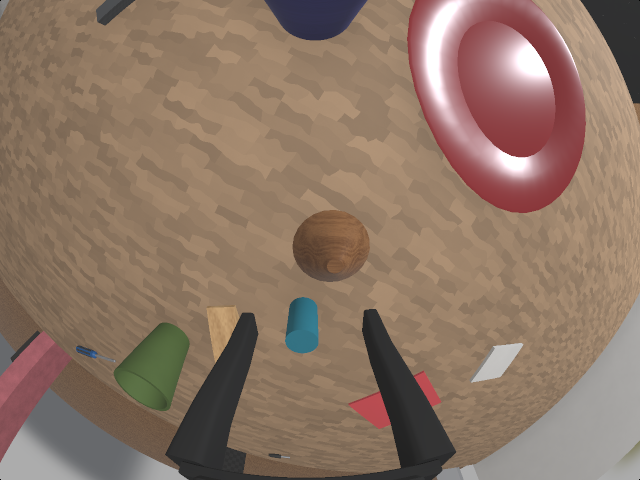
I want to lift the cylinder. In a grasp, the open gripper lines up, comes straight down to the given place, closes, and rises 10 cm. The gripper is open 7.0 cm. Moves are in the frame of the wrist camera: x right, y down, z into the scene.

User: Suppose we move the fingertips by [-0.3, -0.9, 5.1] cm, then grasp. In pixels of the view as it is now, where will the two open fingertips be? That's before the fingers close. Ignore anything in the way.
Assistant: [267, 295] and [349, 292]

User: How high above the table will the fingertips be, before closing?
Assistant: 1.0 cm

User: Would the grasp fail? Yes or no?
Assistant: Yes
